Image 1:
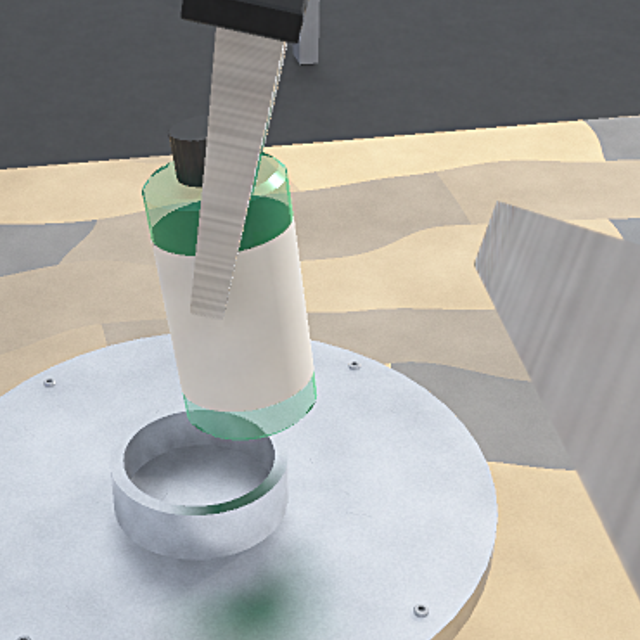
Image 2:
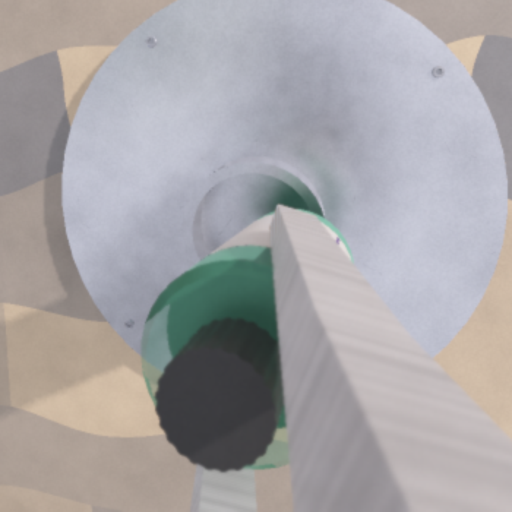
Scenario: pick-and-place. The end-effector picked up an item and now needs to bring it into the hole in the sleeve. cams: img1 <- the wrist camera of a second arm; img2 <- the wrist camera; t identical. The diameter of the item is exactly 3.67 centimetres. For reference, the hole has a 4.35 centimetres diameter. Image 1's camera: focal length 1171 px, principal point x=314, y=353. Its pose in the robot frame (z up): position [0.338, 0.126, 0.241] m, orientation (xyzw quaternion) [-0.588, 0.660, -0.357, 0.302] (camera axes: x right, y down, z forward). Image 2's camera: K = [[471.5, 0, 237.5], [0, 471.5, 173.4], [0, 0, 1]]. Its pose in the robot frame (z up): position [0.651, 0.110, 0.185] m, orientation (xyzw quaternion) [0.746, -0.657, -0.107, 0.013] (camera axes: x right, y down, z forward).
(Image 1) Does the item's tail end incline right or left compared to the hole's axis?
left
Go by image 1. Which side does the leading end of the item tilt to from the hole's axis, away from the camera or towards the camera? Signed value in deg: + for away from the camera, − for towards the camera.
-4
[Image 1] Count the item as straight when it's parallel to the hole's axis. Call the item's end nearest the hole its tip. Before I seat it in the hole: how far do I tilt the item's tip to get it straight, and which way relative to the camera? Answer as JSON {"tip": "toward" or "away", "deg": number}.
{"tip": "away", "deg": 4}
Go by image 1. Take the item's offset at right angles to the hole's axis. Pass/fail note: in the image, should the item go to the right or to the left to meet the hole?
To the left
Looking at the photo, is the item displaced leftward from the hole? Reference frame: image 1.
No
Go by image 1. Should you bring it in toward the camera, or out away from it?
Out away from it
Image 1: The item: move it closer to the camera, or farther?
Farther
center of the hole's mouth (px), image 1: x=199, y=455
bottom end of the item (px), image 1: x=252, y=406
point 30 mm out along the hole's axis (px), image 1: x=195, y=370
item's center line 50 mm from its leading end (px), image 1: x=225, y=244
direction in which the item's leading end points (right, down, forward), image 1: [0.11, 0.86, 0.50]
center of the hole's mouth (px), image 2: x=252, y=234
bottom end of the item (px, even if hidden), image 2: x=293, y=266
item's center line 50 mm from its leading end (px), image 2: x=259, y=327
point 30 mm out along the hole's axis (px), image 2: x=241, y=263
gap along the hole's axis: 18.4 mm
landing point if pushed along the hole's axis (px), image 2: x=295, y=248
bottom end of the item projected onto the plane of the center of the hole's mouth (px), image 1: x=253, y=457
